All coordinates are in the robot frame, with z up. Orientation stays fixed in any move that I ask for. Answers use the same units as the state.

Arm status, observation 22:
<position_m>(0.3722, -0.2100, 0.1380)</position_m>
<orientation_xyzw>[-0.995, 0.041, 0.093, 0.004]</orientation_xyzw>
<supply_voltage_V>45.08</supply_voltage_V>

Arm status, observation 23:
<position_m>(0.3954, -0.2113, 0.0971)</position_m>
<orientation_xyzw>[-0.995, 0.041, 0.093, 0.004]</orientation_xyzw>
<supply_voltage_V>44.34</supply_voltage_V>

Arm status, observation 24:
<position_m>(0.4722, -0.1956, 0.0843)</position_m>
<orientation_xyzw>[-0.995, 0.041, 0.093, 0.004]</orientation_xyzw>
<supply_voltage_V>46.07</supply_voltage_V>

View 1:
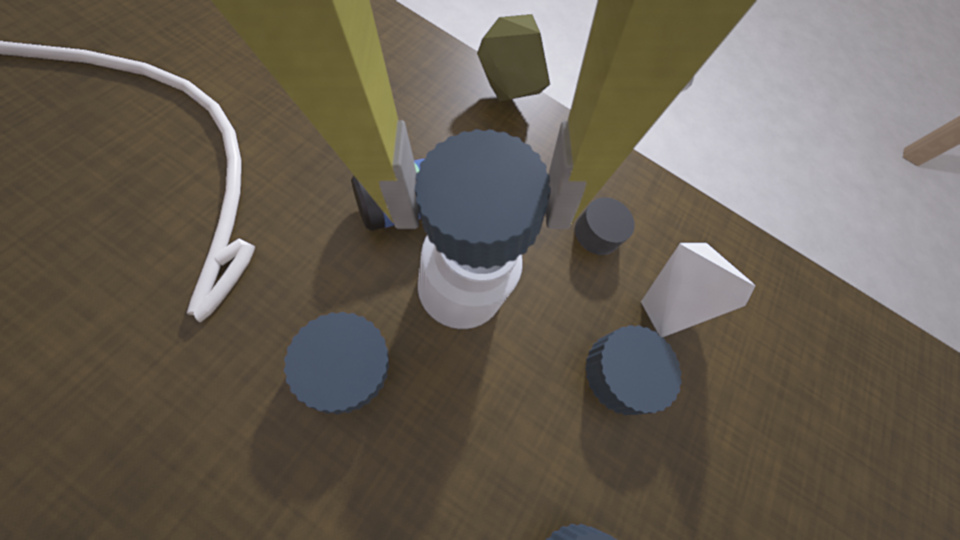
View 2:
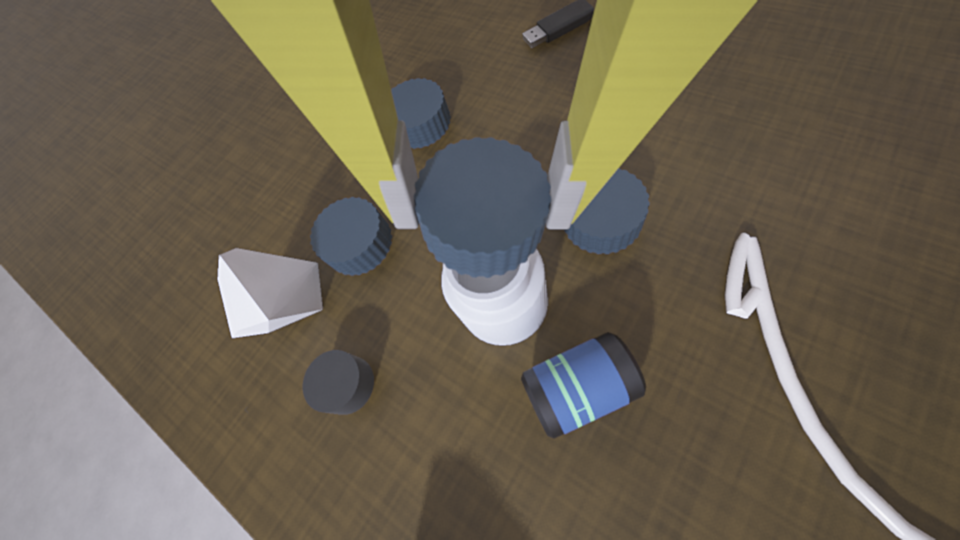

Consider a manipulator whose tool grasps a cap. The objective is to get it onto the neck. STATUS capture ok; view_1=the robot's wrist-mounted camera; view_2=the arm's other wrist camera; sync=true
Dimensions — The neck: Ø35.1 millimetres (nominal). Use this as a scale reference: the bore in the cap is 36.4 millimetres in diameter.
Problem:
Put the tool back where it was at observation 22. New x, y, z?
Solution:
(0.3722, -0.2100, 0.1380)
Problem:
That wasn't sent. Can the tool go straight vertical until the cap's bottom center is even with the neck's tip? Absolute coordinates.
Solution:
(0.4722, -0.1956, 0.0586)
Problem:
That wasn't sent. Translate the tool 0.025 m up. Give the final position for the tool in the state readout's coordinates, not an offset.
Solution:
(0.4722, -0.1956, 0.1093)
